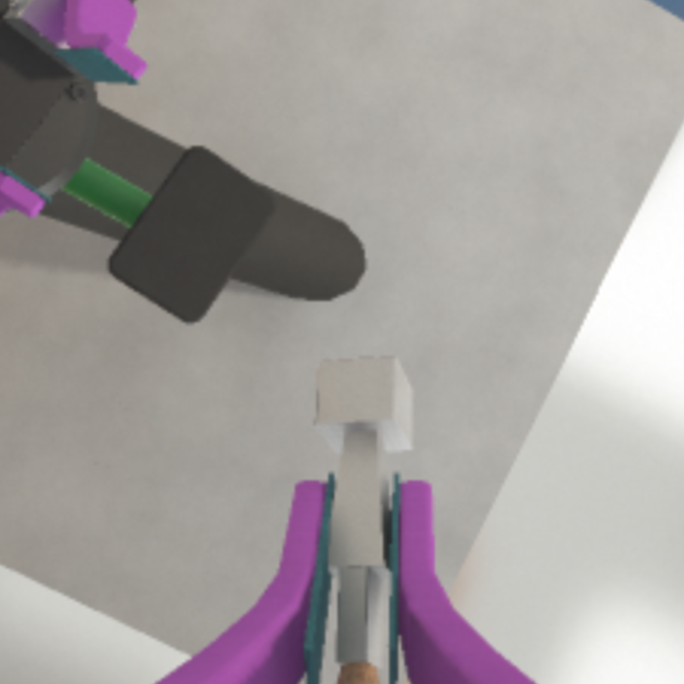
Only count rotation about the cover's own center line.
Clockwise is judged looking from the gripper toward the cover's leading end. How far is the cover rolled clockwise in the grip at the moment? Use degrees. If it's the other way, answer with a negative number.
-10
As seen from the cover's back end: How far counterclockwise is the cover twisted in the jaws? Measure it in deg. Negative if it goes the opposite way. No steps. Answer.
10
